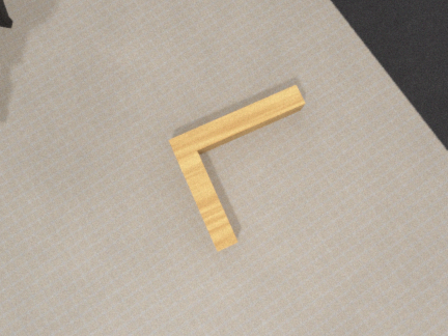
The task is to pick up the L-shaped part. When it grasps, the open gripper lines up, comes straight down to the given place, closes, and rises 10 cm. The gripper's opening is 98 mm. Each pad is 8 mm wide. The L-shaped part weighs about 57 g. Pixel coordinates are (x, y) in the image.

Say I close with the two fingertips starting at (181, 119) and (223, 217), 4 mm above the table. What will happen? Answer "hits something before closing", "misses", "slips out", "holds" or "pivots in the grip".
hits something before closing
